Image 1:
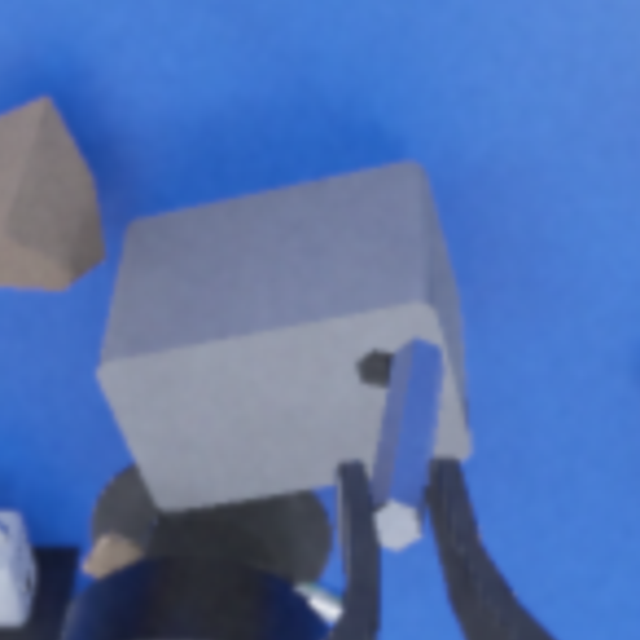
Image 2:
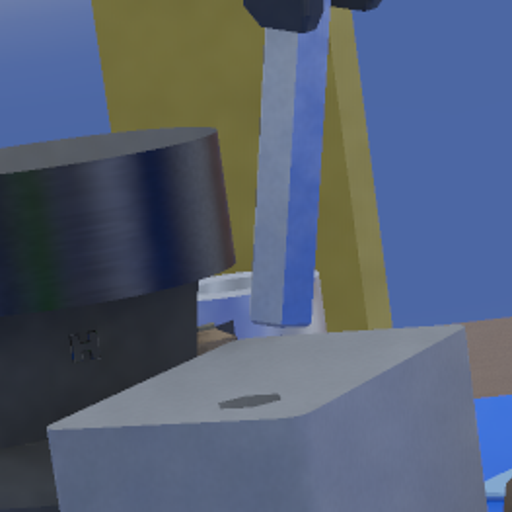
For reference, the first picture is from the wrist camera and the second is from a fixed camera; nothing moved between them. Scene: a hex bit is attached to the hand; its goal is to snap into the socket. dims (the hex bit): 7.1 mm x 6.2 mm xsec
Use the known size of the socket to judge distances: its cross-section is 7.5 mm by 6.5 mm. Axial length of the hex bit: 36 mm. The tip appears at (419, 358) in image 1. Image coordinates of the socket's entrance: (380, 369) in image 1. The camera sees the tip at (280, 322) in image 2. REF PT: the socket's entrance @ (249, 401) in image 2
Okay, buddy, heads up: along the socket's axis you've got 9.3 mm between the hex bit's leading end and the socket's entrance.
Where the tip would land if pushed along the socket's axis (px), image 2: (292, 413)
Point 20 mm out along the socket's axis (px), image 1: (380, 470)
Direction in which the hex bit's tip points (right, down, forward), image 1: [0.27, -0.47, 0.84]
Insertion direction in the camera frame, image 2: [0.13, 0.97, 0.22]
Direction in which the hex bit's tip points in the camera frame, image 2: [-0.06, 0.97, 0.23]
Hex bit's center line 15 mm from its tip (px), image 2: (288, 174)
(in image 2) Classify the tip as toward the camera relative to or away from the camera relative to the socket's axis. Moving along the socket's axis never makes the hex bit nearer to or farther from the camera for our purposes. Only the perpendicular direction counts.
Toward
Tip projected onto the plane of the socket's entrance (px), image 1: (417, 313)
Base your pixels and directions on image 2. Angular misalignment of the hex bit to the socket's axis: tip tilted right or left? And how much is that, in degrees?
Left, 11°
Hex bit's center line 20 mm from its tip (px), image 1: (406, 445)
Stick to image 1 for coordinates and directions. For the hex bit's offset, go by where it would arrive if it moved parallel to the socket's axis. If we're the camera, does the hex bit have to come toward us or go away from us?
away from us
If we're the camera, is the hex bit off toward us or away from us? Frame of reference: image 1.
toward us
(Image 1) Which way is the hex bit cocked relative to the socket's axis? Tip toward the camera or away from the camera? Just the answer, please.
Away
